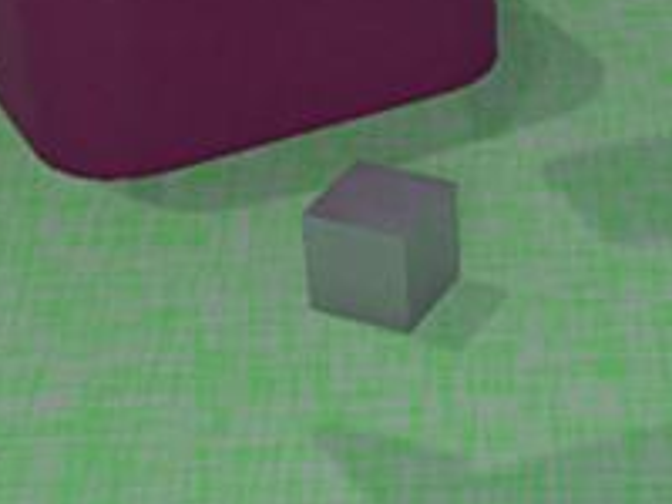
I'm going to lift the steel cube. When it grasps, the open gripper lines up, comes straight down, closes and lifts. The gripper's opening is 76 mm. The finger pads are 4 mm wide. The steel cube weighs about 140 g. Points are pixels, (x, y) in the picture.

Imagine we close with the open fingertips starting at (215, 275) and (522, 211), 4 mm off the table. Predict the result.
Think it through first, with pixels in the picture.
Way in: clear.
The fingers overlap it by 22 mm from their tips.
They meet a corner or a slope.
That's too steep for friction to hold.
Answer: It slips out as the fingers close.
